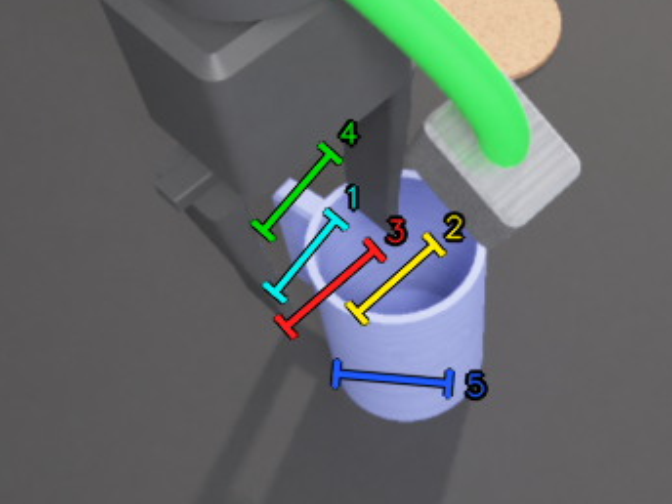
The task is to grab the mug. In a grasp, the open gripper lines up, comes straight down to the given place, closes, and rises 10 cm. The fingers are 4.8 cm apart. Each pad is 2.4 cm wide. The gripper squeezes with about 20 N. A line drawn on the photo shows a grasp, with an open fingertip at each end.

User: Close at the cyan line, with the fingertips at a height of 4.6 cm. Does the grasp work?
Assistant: Yes.
